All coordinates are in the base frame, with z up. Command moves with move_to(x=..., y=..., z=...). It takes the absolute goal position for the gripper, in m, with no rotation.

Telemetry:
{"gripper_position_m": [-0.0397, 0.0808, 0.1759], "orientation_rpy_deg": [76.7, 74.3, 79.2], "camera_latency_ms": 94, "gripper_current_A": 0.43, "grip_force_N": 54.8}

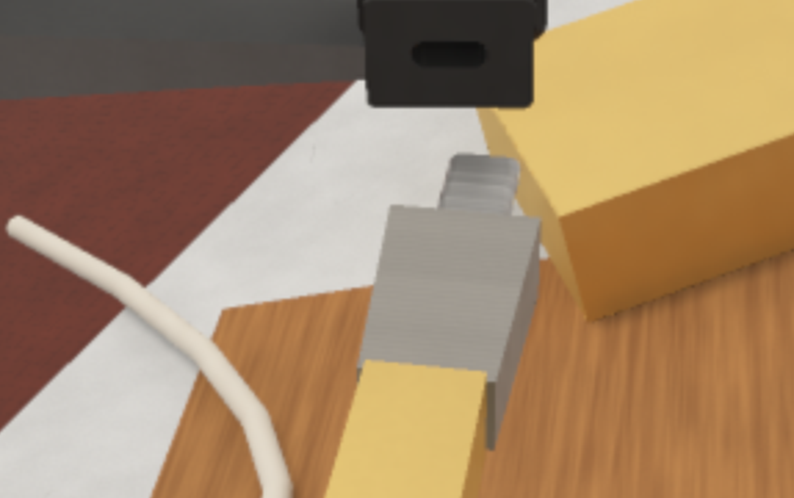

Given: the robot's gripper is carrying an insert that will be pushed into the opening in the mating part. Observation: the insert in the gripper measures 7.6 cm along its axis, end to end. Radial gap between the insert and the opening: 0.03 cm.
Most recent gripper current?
0.43 A
